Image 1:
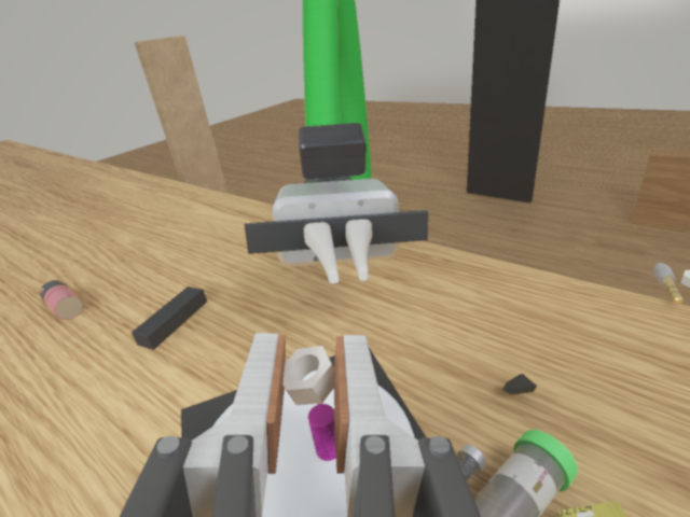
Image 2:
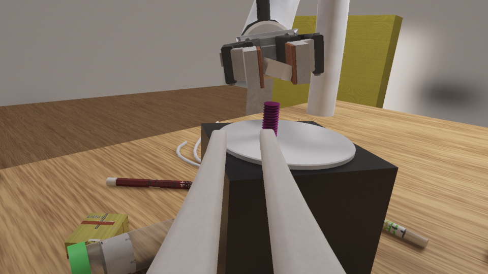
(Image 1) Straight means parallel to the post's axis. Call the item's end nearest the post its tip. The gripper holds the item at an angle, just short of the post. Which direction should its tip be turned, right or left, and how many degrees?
Left, 14 degrees
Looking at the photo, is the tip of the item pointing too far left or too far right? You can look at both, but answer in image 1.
It's pointing too far right.
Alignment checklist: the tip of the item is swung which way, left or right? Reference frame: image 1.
right
